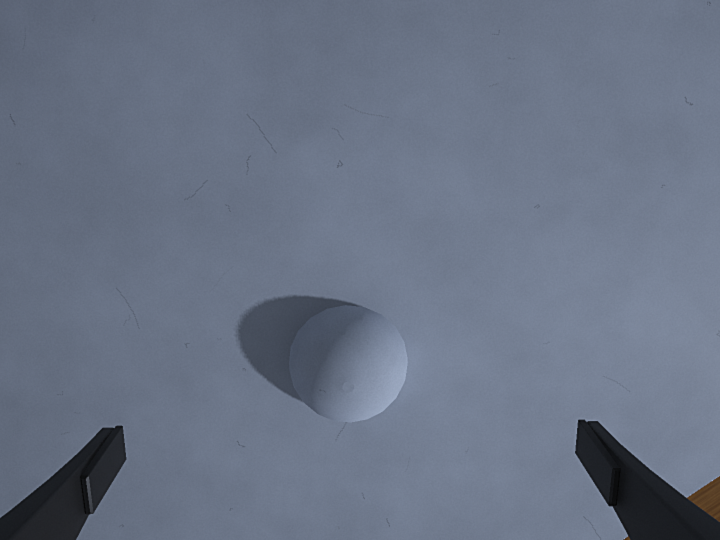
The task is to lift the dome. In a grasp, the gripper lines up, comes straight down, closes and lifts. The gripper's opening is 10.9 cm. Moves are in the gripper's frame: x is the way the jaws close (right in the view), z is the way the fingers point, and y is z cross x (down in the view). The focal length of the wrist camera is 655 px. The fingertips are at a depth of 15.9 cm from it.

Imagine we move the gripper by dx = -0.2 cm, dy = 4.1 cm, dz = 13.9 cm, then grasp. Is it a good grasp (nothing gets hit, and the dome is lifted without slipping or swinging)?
No

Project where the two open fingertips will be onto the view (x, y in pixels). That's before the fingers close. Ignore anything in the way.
[228, 369] and [464, 366]

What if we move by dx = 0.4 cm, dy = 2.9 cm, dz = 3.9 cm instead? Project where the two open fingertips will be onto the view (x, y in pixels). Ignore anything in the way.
[189, 462] and [540, 457]
